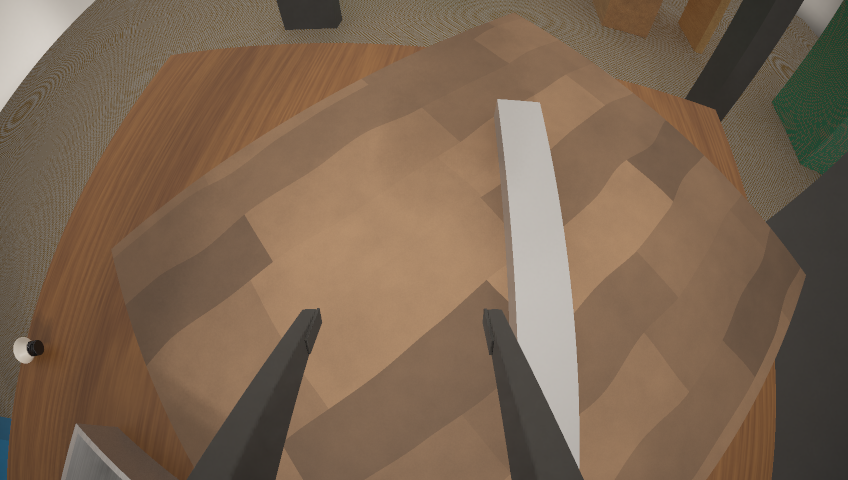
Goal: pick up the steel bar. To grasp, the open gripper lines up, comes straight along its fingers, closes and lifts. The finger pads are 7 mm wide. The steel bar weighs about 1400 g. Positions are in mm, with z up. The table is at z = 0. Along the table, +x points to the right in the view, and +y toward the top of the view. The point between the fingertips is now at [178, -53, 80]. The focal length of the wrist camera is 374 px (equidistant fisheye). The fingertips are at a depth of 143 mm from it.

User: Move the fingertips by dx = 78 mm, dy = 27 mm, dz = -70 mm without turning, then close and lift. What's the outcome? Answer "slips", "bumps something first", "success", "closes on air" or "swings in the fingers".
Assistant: swings in the fingers

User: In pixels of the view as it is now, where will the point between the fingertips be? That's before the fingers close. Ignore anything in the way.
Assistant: [539, 298]
